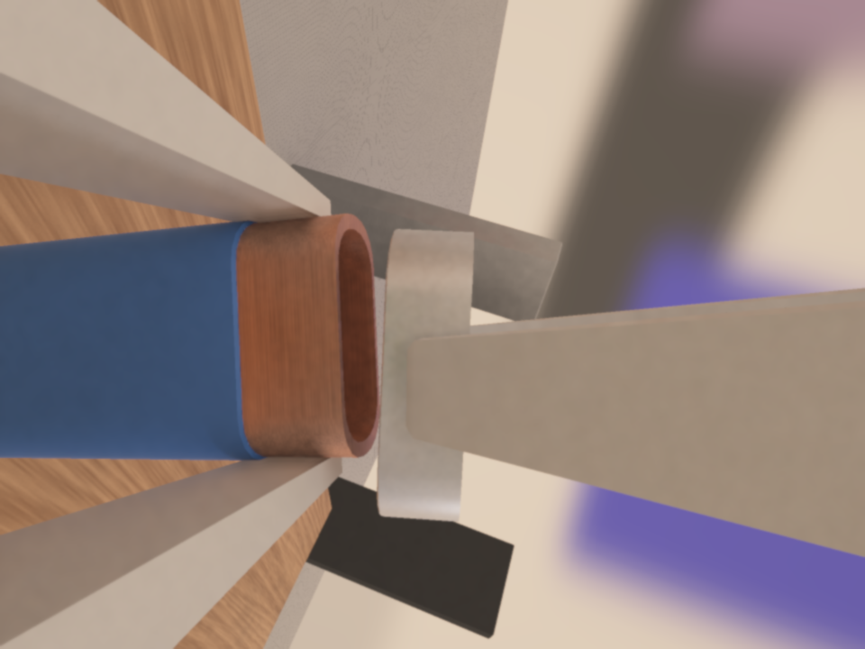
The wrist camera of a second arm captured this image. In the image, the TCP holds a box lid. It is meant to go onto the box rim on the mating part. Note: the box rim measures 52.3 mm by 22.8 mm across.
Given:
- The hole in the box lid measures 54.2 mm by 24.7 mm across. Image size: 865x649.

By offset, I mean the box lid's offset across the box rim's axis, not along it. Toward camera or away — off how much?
3.4 mm toward the camera.
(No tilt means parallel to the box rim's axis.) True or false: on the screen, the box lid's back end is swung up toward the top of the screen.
False
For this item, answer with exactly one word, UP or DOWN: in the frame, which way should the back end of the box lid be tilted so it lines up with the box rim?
UP
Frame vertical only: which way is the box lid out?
Toward the bottom
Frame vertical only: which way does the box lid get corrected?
Toward the top
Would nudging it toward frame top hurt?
No
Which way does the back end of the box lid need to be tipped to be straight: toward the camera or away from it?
The back end needs to be tipped toward the camera.
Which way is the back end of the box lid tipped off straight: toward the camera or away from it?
The back end is tipped away from the camera.
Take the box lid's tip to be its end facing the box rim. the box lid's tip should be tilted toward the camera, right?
no
